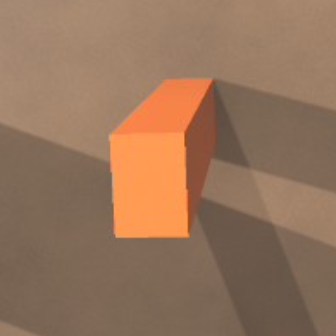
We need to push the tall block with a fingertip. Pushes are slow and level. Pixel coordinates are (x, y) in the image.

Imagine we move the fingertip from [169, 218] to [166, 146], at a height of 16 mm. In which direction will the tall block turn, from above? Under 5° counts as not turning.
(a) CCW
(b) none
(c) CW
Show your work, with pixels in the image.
In the image, it goes mostly up.
The center of mass is at [174, 140]. Projected to the push's height, it's at [186, 120].
The push's line passes left of the center of mass.
Pushing up, left of the center of mass, turns it clockwise.
Answer: c
